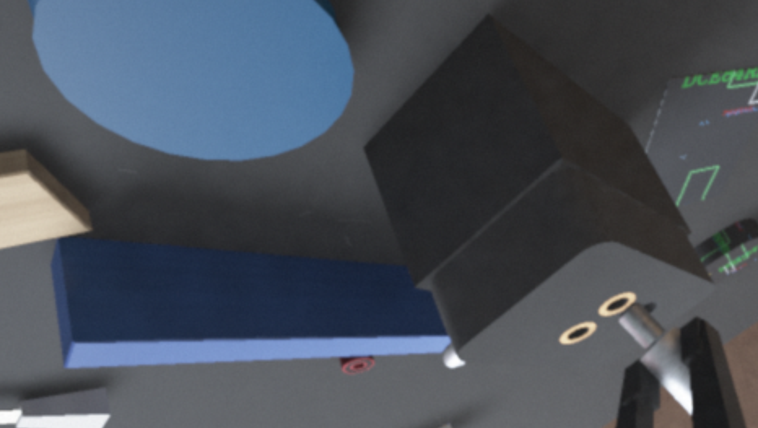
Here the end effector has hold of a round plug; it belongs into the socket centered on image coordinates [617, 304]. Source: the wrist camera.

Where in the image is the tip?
[626, 308]

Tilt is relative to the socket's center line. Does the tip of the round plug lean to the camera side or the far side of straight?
It leans to the camera side, by 15°.

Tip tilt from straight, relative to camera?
15° toward the camera.

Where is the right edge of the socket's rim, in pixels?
[629, 298]

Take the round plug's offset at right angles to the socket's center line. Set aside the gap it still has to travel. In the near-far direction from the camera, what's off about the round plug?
It's too near the camera.

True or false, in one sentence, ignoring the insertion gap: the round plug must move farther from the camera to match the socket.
True, it must move farther from the camera.

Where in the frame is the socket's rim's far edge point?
[619, 308]

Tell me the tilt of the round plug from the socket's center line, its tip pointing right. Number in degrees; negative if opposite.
-17

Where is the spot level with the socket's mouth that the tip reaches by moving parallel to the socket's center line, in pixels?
[607, 271]

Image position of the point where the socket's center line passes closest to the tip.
[634, 337]

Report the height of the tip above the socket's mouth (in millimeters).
13.8

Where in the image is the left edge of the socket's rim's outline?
[605, 310]
